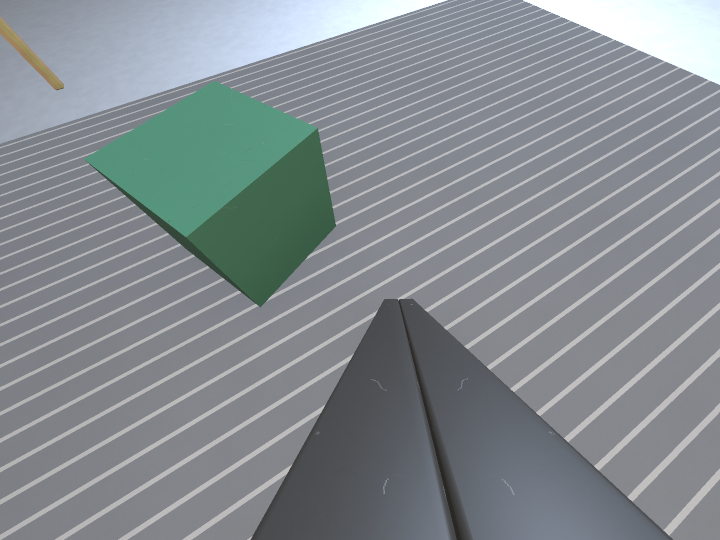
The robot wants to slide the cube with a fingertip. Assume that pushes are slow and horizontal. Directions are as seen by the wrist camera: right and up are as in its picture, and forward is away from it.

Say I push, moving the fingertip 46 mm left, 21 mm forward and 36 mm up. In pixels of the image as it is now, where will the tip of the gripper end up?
[280, 223]

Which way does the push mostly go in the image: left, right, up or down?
left

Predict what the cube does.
It slides, and turns counterclockwise by about 10° (seen from above).

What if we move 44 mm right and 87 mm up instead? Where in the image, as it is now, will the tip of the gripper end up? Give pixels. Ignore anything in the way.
[525, 63]

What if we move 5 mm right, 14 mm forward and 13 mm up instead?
[404, 277]
